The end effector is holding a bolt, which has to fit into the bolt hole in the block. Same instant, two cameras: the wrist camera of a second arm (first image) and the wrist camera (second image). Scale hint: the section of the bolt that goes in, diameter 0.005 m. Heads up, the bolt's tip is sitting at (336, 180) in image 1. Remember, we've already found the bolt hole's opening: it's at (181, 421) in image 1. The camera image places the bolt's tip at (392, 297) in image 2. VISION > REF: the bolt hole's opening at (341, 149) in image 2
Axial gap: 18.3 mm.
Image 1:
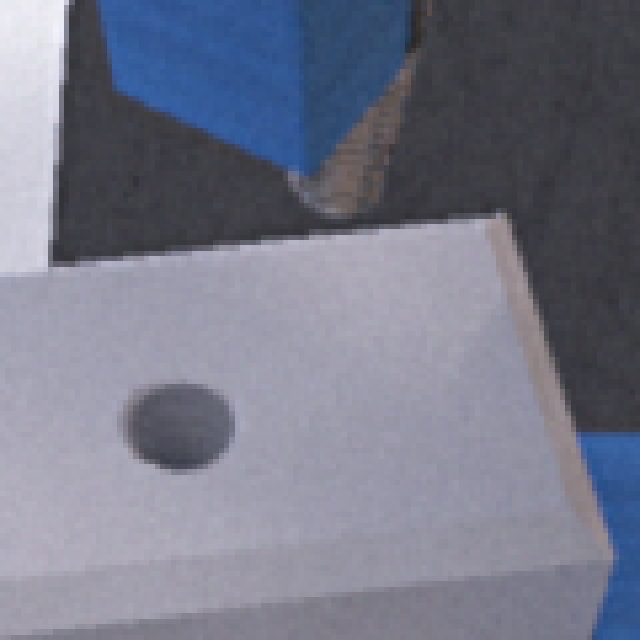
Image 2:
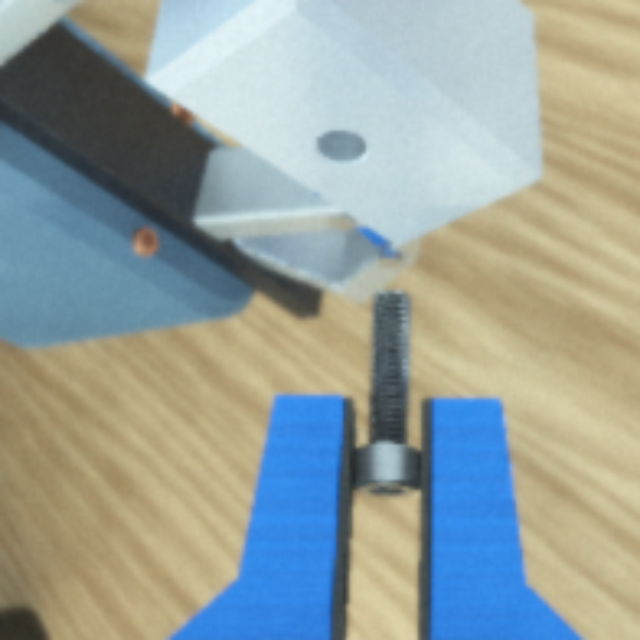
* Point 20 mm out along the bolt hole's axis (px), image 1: (163, 196)
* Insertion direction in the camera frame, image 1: [0.03, 0.64, 0.77]
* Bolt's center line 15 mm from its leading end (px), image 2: (388, 414)
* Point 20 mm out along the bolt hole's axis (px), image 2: (332, 282)
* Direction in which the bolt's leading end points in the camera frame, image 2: [0.02, -0.92, 0.40]
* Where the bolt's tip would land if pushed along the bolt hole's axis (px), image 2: (396, 178)
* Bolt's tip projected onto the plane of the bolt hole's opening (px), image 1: (327, 385)
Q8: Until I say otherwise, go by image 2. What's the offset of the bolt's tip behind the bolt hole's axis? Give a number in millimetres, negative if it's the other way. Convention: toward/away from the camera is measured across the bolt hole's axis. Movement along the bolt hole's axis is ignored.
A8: 5.6
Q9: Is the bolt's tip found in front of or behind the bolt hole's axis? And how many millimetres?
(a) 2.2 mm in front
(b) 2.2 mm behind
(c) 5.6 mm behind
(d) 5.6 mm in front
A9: c
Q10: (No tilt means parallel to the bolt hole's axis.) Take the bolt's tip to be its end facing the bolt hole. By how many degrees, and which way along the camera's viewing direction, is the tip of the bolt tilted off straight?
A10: 7.9° toward the camera
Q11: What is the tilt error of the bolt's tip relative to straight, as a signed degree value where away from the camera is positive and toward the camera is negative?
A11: -7.9°
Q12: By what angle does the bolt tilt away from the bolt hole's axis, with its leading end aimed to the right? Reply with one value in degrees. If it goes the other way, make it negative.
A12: -0.5
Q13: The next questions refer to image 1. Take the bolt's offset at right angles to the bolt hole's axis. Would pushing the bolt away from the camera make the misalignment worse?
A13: Yes
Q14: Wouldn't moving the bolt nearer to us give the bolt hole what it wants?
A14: Yes
